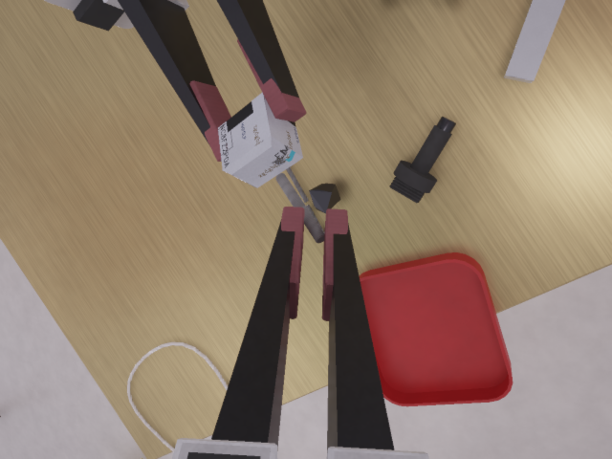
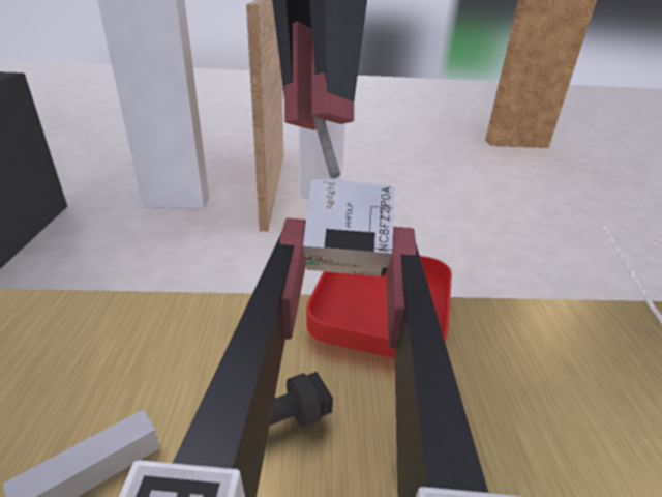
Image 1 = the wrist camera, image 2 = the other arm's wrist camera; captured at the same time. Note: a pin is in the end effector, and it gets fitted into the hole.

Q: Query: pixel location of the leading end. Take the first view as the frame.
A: (280, 176)
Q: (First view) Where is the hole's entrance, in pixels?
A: (280, 161)
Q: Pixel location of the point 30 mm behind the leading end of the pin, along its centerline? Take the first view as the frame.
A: (314, 229)
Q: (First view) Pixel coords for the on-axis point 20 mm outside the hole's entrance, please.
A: (288, 201)
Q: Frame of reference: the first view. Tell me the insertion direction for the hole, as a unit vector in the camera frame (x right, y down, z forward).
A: [-0.19, -0.87, 0.46]
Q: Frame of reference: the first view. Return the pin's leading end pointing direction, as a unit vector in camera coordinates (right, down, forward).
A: [-0.45, -0.71, 0.53]
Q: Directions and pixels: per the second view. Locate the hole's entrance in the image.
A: (330, 194)
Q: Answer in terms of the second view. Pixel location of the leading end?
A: (335, 175)
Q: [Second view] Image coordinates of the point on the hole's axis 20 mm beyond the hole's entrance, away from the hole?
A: (335, 148)
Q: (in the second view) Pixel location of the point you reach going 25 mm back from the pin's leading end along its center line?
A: (320, 124)
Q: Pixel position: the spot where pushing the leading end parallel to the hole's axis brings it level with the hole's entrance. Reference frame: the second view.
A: (333, 193)
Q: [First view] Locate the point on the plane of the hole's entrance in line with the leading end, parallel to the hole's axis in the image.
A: (277, 161)
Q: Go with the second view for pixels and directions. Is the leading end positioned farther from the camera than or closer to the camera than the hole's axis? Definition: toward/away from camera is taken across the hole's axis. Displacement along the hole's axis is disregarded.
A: closer
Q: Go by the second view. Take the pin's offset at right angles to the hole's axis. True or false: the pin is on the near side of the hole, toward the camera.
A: True
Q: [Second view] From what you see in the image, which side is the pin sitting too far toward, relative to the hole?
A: The right
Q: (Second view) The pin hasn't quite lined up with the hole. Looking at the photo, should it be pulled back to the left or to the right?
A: It should be pulled back to the left.
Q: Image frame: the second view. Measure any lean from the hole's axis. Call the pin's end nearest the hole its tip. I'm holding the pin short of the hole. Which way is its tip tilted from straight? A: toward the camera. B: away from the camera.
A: A
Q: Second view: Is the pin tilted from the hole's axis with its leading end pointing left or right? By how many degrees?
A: right, 18 degrees
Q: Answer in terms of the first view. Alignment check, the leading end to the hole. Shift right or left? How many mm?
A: right, 1.2 mm
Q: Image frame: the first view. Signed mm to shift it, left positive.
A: -1.2 mm
